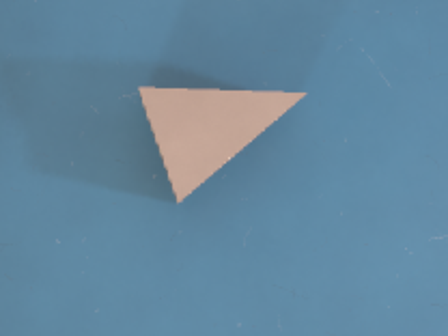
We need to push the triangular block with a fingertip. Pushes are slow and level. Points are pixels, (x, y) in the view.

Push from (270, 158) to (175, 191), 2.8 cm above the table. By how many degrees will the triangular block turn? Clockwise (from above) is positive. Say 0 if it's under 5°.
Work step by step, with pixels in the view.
In the view, it goes mostly left.
The center of mass is at (206, 131).
The push's line passes below the center of mass.
Pushing left, below the center of mass, turns it clockwise.
Answer: 14
